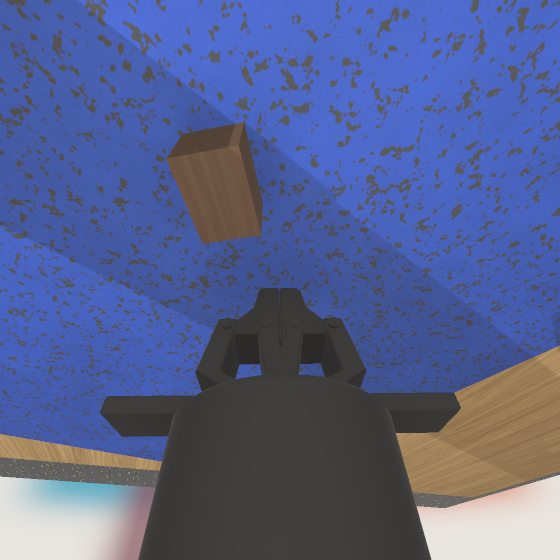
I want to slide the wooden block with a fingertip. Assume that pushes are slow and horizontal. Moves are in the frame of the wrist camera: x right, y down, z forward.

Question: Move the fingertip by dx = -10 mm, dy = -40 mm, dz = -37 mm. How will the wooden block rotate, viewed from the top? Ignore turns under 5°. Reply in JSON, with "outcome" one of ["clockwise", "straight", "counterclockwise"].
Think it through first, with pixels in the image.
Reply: The push goes from (279, 306) to (250, 201).
In the image, it goes mostly up.
The center of mass is at (222, 185). Projected to the push's height, it's at (220, 193).
The push's line passes right of the center of mass.
Pushing up, right of the center of mass, turns it counterclockwise.
Answer: {"outcome": "counterclockwise"}

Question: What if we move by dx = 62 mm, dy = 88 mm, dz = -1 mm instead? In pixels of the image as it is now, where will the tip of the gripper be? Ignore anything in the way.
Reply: (412, 494)

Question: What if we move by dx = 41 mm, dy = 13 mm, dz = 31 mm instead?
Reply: (351, 324)

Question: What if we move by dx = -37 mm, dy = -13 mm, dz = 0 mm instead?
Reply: (200, 277)
